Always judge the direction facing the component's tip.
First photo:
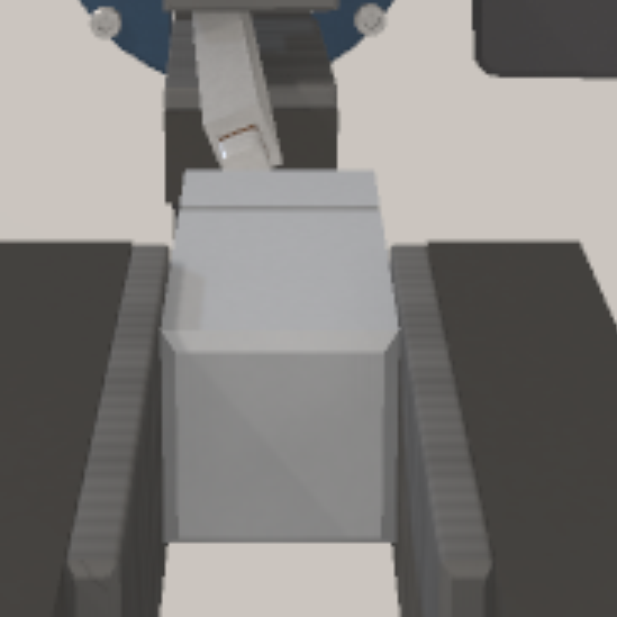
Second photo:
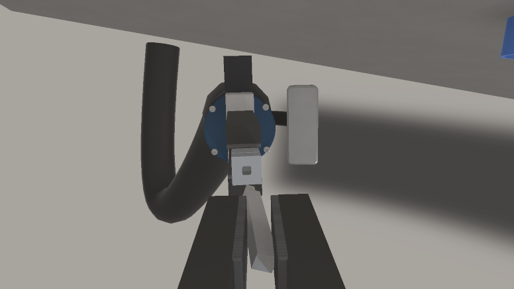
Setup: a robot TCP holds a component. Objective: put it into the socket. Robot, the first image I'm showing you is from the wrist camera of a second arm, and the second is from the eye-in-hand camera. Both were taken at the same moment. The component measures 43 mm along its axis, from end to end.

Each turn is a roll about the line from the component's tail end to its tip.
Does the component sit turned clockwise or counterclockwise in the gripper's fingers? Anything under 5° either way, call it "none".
counterclockwise
